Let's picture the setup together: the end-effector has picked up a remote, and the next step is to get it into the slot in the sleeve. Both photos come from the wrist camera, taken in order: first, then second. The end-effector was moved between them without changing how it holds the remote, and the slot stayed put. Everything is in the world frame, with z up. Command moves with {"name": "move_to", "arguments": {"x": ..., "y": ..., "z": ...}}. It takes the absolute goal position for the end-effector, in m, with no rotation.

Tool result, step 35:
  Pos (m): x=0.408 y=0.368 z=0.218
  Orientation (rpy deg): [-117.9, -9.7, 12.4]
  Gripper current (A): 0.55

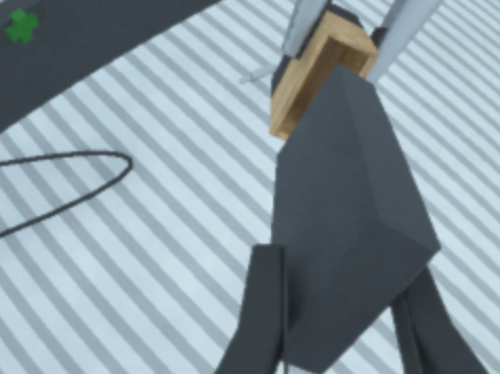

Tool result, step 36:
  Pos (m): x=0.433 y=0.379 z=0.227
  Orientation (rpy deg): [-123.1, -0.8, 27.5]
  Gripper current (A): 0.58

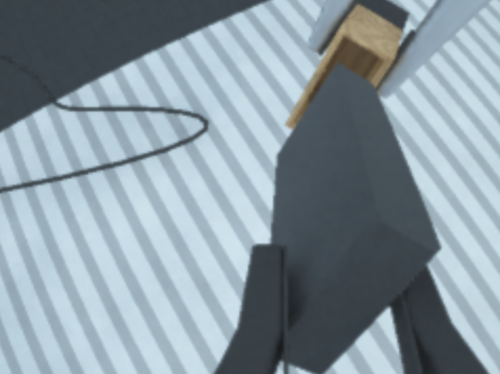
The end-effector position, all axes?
x=0.433 y=0.379 z=0.227
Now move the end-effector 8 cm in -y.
{"name": "move_to", "arguments": {"x": 0.433, "y": 0.299, "z": 0.227}}
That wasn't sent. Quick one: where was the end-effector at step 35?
x=0.408 y=0.368 z=0.218
